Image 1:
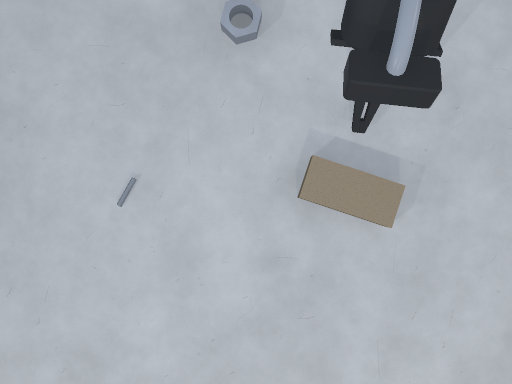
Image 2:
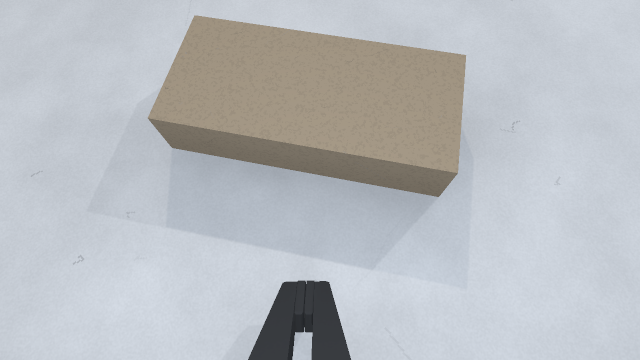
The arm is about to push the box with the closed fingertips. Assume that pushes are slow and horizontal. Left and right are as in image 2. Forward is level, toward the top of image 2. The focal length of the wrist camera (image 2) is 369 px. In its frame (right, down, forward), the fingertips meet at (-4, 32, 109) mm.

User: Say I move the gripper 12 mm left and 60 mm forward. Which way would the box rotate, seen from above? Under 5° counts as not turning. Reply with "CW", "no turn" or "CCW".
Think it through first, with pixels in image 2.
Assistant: The push goes from (306, 288) to (276, 116).
In image 2, it goes mostly up.
The center of mass is at (313, 103).
The push's line passes left of the center of mass.
Pushing up, left of the center of mass, turns it clockwise.
Answer: CW
